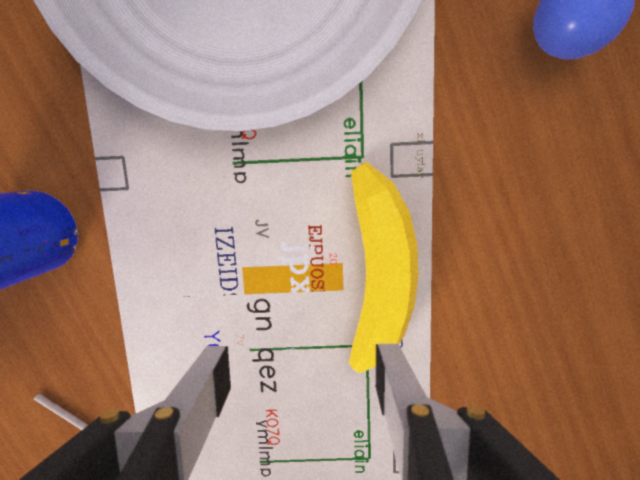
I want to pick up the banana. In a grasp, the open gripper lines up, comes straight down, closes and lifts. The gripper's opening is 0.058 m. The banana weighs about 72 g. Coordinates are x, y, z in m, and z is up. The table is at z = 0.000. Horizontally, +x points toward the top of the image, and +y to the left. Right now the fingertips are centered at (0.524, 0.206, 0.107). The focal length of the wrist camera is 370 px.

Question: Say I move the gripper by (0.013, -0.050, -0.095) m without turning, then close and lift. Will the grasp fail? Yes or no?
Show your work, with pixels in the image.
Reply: Open fingertips: (343, 270) and (434, 269)
Their height above the table: 0.012 m
Way in: clear.
The fingers overlap it by 0.017 m from their tips.
Width at the pads: 0.033 m
Once gripped, the pads press on it head-on.
Weight: about 72 g
Center of mass: (384, 275), 0.005 m horizontally from the middle of where it's gripped
The pads can hold that.
Answer: No
